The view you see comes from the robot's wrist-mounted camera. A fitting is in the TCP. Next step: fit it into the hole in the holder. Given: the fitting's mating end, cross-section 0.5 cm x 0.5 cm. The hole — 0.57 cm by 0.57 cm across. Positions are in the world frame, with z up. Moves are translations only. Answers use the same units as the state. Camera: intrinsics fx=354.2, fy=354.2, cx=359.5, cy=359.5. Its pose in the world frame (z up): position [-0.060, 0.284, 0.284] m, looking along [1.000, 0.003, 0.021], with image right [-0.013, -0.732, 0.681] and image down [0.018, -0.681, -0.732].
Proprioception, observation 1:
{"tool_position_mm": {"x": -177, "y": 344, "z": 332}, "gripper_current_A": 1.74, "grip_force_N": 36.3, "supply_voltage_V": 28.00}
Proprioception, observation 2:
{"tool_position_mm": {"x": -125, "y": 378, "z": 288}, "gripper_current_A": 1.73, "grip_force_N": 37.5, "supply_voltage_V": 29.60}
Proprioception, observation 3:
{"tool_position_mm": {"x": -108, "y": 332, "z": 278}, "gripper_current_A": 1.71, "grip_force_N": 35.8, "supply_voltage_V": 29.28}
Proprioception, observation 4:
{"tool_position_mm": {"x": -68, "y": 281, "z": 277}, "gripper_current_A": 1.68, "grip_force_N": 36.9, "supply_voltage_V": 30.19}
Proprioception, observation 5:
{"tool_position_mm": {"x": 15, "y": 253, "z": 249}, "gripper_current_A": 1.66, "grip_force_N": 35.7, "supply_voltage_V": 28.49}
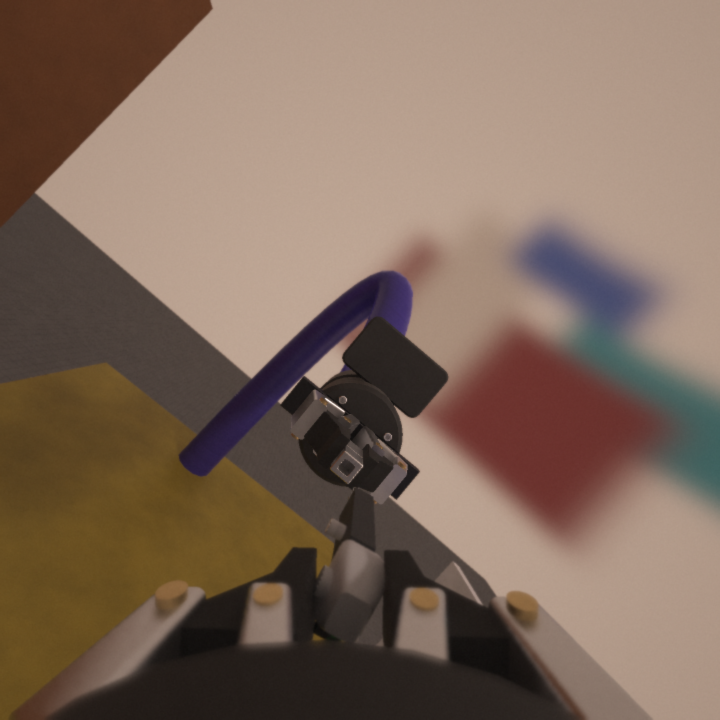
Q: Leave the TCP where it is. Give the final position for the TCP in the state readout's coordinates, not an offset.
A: {"x": 15, "y": 253, "z": 249}
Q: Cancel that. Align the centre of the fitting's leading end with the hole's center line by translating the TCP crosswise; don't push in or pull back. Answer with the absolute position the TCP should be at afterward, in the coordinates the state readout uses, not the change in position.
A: {"x": 15, "y": 258, "z": 246}
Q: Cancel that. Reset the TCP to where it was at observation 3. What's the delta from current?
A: {"x": -123, "y": 79, "z": 29}
